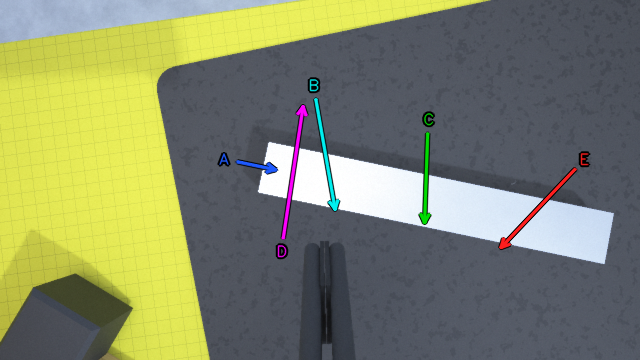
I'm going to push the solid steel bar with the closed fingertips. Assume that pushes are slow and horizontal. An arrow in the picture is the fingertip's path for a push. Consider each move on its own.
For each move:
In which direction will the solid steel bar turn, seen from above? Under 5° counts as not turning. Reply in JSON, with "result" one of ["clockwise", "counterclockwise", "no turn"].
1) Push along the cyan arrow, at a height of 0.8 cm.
{"result": "counterclockwise"}
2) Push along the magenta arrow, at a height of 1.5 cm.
{"result": "clockwise"}
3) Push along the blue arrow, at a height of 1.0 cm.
{"result": "no turn"}
